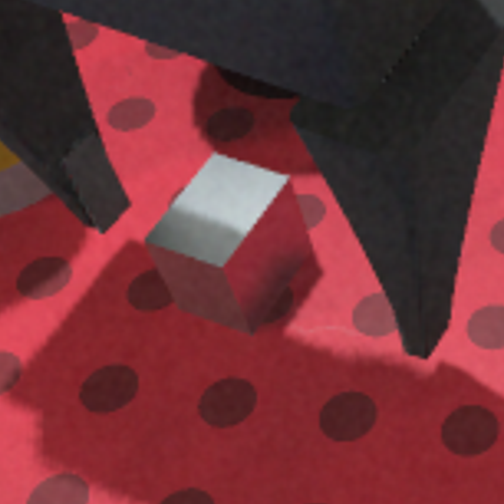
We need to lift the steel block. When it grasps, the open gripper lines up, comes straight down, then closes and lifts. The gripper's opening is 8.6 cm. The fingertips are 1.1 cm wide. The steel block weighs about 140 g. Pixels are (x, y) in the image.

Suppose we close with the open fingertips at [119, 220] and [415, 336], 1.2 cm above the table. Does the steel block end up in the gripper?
Yes
